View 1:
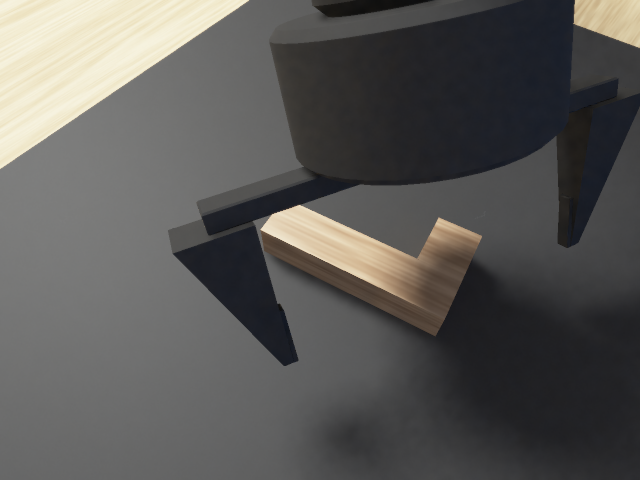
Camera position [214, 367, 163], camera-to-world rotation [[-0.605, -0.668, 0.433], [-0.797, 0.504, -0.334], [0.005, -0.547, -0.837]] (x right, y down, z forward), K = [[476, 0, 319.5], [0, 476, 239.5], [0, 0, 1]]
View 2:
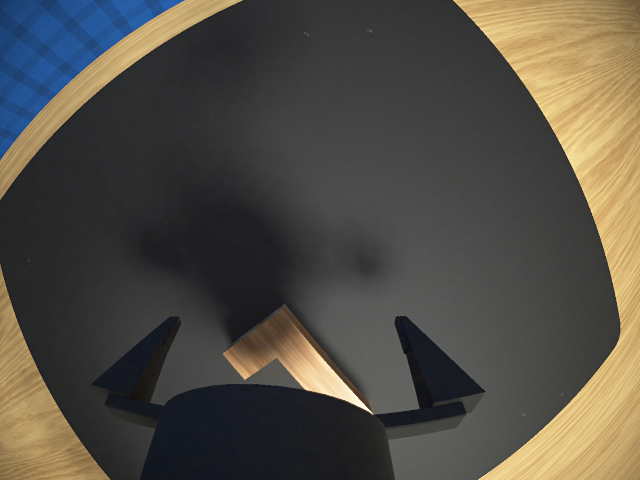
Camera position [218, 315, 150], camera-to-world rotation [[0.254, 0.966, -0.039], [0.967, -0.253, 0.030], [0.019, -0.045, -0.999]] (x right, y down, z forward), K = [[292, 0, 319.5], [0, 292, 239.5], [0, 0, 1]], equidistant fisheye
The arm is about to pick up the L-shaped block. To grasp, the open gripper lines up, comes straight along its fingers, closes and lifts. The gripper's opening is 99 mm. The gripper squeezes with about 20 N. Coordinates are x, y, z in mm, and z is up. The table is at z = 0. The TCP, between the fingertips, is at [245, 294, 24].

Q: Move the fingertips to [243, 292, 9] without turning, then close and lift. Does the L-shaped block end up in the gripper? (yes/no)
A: no
